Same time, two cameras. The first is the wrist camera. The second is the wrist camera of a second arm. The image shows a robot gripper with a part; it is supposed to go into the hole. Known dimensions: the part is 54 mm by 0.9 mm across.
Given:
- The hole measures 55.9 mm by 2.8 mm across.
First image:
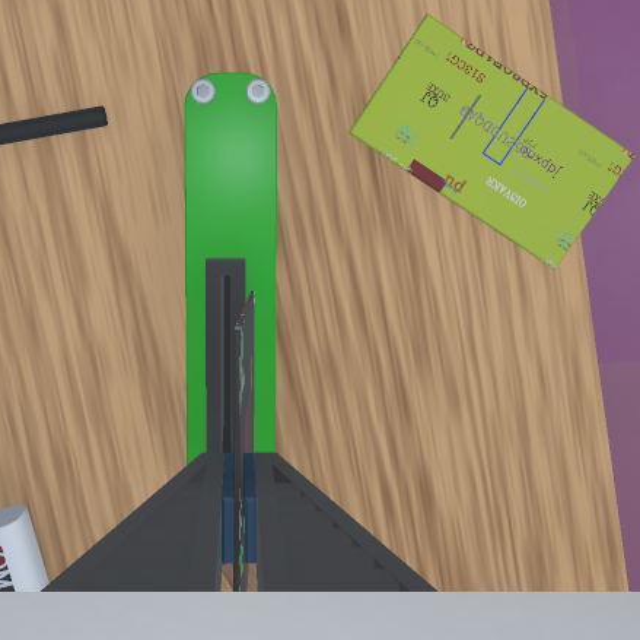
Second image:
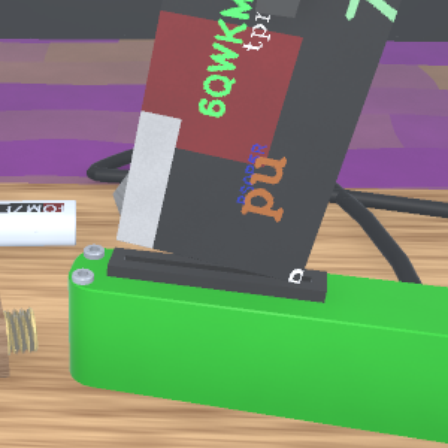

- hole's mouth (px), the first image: [225, 372]
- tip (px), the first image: [252, 389]
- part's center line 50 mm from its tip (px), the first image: [245, 443]
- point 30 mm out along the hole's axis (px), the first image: [223, 413]
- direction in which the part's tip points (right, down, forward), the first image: [0.05, 0.05, 1.00]
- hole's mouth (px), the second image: [215, 268]
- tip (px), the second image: [206, 261]
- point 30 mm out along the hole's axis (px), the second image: [225, 176]
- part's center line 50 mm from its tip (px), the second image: [252, 92]
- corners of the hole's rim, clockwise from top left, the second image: [125, 255], [311, 277], [311, 282], [123, 259]
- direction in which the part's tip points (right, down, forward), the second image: [-0.12, 0.81, 0.58]
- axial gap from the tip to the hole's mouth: 7 mm
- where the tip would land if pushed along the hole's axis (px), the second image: [204, 280]
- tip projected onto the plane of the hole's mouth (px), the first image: [252, 381]

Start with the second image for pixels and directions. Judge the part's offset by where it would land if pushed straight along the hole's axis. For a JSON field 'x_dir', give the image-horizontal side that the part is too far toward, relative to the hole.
left

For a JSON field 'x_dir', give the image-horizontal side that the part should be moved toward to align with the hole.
right

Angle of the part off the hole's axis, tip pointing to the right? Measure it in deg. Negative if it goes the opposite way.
-8

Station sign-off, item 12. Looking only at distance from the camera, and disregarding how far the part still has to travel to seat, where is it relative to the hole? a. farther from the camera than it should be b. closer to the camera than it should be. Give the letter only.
b

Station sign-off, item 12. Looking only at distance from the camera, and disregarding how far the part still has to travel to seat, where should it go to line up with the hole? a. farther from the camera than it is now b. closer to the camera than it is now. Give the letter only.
a

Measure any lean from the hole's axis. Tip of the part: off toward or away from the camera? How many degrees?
Toward, 2°

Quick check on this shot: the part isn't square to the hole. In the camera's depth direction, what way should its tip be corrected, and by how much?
Away from the camera, 2°
